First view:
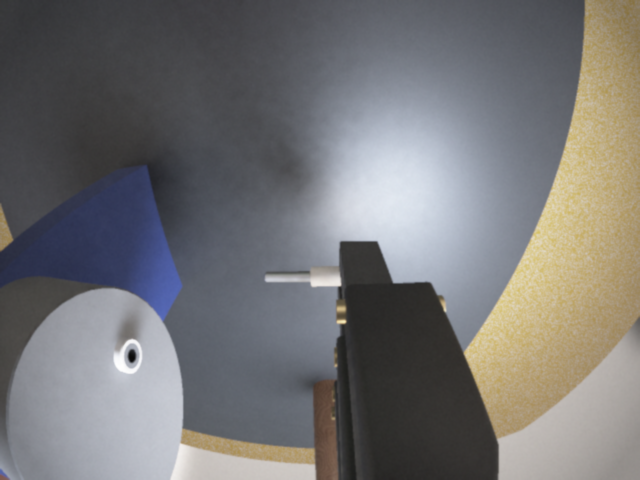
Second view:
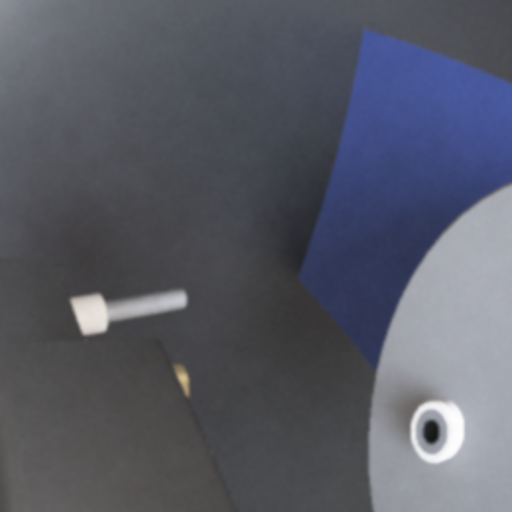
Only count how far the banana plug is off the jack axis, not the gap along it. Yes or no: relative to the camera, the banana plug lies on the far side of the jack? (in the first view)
Yes
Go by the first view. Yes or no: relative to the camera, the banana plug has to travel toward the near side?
Yes
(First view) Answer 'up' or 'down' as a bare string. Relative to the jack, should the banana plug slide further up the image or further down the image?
down
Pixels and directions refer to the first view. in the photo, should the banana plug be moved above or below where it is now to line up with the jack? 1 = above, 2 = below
2
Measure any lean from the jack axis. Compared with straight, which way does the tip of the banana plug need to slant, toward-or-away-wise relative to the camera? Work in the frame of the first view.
Toward the camera
